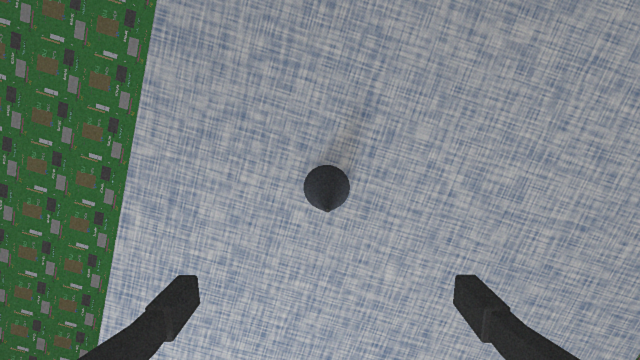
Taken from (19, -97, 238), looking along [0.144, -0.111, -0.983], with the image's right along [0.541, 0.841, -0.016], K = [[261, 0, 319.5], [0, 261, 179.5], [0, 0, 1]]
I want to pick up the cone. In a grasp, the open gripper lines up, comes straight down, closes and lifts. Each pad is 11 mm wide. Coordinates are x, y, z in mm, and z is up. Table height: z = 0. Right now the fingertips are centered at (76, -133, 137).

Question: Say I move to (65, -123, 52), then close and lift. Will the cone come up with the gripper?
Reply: Yes

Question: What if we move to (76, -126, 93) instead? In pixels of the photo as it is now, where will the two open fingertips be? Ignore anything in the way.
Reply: (243, 240) and (427, 239)

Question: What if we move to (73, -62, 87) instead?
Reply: (332, 177) and (519, 175)

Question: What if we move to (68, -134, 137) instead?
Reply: (186, 277) and (442, 277)

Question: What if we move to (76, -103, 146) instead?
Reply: (249, 266) and (537, 266)

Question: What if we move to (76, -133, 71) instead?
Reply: (244, 232) and (405, 231)

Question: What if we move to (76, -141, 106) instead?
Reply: (214, 263) and (412, 263)

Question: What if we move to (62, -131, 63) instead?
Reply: (238, 211) and (394, 210)
